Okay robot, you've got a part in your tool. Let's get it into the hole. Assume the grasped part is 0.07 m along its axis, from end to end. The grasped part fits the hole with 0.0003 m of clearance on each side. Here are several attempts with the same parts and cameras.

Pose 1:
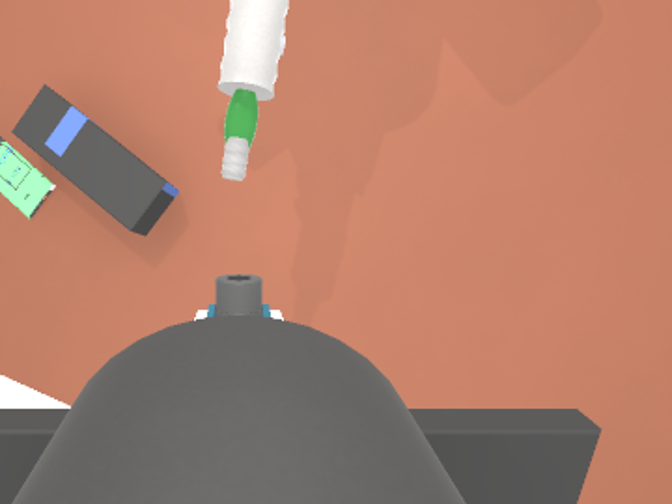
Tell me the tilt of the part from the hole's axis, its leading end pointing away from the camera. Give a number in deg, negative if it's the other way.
-3
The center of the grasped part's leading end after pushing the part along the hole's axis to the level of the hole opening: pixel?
(232, 275)
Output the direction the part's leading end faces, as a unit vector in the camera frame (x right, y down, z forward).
[-0.16, 0.98, 0.15]

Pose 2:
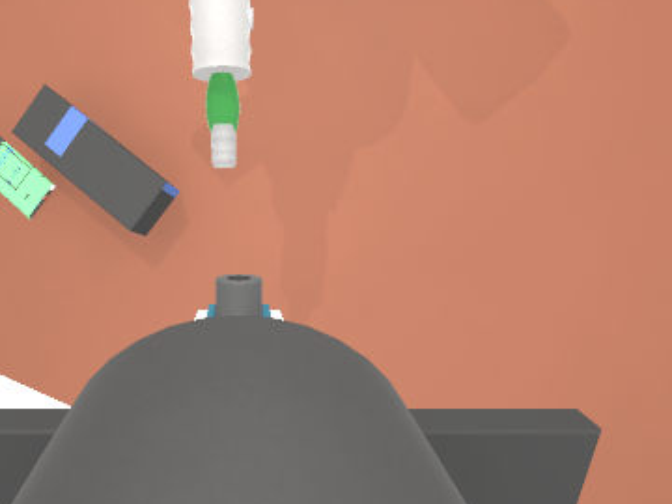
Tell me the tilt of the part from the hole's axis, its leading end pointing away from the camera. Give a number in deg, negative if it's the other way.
-1
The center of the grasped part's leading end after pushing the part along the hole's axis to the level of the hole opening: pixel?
(225, 277)
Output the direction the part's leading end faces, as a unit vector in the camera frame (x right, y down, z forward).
[0.02, 0.98, 0.20]

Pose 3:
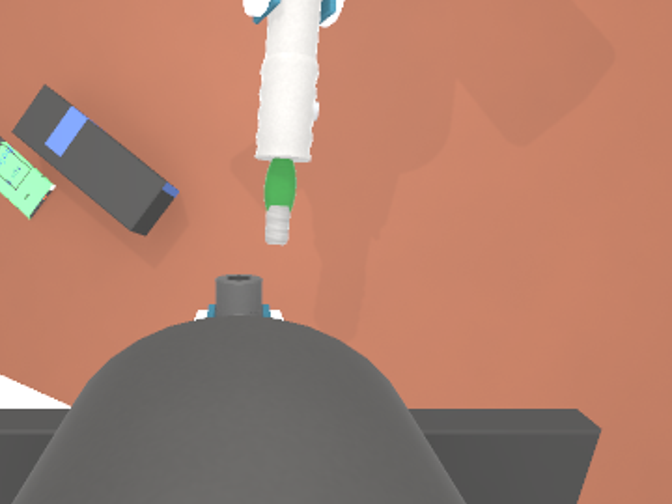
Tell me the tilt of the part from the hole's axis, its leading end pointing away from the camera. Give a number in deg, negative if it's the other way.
-2
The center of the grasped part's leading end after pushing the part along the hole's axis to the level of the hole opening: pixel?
(275, 275)
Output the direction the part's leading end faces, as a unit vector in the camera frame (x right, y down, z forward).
[-0.06, 0.98, 0.18]

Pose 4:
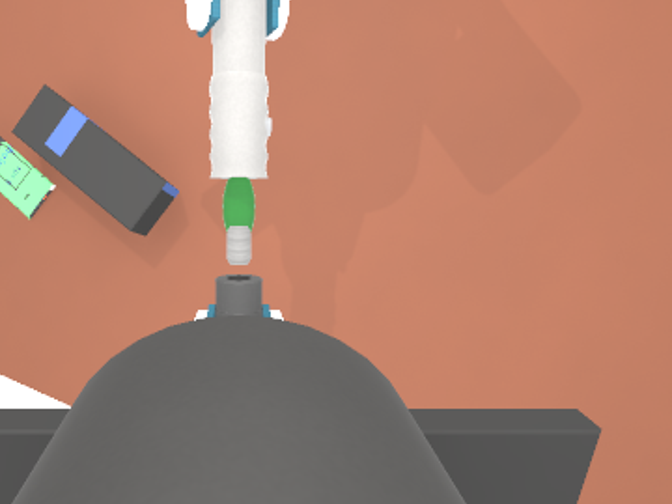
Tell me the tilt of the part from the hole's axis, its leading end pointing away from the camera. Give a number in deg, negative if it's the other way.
0
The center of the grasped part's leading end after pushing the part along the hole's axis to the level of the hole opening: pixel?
(238, 278)
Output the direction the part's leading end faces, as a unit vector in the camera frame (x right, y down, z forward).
[0.00, 0.98, 0.21]

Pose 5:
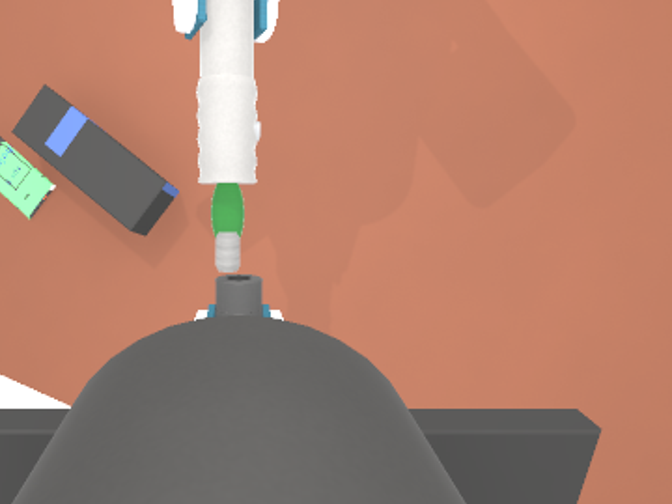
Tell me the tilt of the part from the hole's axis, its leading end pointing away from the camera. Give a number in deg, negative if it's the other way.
0
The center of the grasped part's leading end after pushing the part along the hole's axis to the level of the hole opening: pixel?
(228, 279)
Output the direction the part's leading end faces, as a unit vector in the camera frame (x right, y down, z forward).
[0.00, 0.98, 0.21]

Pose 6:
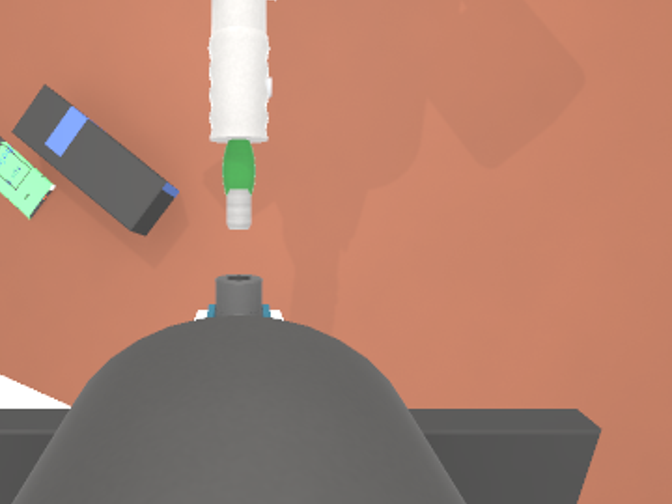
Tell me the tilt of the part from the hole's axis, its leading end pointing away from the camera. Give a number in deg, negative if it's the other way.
0
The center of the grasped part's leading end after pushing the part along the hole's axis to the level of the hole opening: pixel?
(238, 278)
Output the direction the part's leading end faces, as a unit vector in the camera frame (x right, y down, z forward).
[0.00, 0.98, 0.21]

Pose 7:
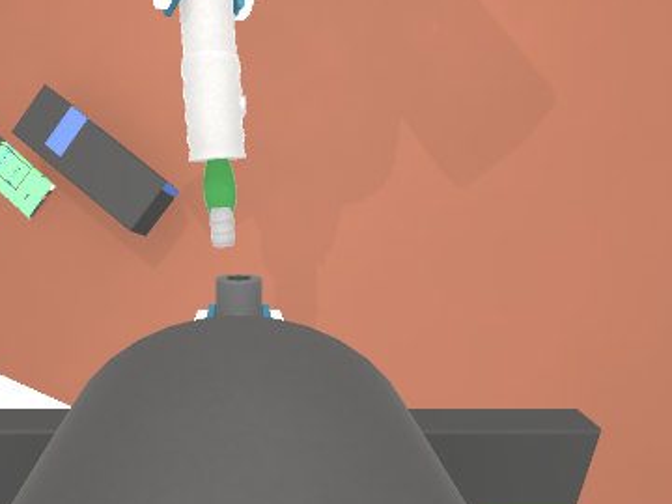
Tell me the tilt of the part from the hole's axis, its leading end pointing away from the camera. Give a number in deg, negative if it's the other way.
1
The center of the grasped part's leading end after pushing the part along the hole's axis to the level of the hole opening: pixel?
(224, 276)
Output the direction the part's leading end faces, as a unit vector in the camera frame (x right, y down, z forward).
[0.06, 0.97, 0.24]

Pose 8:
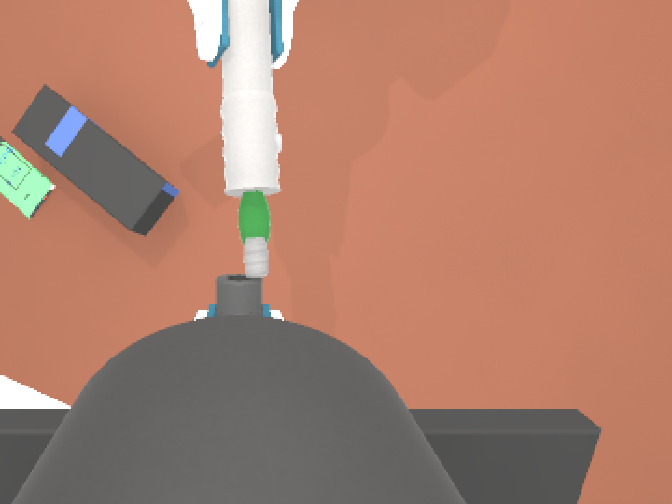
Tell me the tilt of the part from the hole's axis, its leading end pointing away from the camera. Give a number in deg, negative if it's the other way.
-9
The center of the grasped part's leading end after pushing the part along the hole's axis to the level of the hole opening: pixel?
(256, 279)
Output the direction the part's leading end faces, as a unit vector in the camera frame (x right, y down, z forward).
[0.05, 1.00, 0.05]
